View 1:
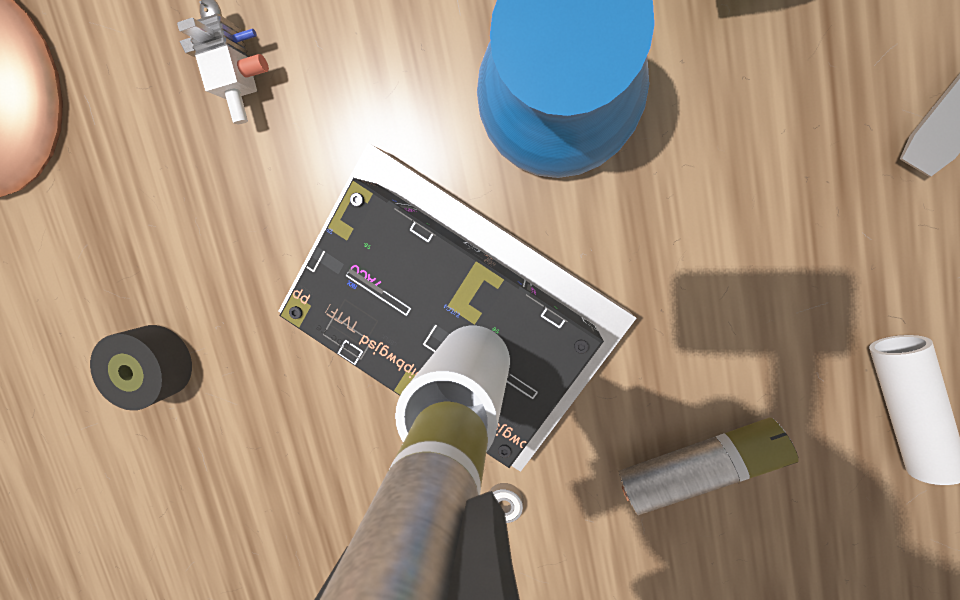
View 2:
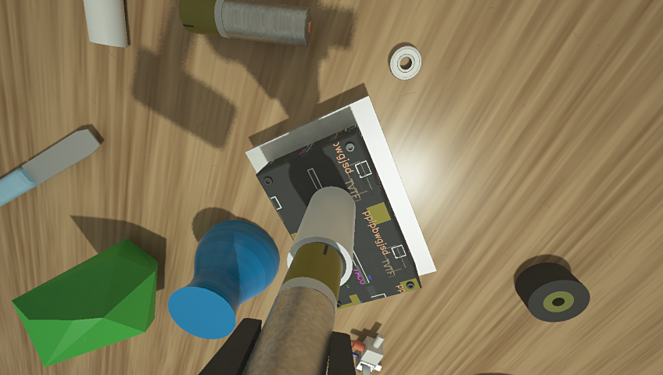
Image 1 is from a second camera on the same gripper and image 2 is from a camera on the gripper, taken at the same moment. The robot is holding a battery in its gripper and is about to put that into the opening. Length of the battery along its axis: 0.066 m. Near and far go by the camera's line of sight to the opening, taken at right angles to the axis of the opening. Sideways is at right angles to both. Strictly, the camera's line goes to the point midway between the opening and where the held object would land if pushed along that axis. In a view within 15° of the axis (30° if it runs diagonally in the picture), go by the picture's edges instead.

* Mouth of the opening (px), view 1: (445, 420)
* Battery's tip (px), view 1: (449, 437)
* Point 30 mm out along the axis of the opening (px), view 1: (409, 496)
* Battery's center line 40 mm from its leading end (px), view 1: (405, 571)
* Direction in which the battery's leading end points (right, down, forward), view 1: [0.09, -0.18, 0.98]
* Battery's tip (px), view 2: (318, 263)
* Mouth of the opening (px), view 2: (319, 264)
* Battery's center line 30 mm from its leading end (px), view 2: (297, 332)
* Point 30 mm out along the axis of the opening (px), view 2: (303, 333)
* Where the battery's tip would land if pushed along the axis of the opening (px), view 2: (319, 258)
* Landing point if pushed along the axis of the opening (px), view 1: (452, 431)

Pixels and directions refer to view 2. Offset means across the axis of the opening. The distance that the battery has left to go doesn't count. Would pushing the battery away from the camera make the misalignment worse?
No

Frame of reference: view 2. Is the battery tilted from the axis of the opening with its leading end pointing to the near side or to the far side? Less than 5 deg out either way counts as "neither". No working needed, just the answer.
neither

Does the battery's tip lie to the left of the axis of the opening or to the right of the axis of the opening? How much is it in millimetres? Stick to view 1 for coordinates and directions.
Right, 2.5 mm
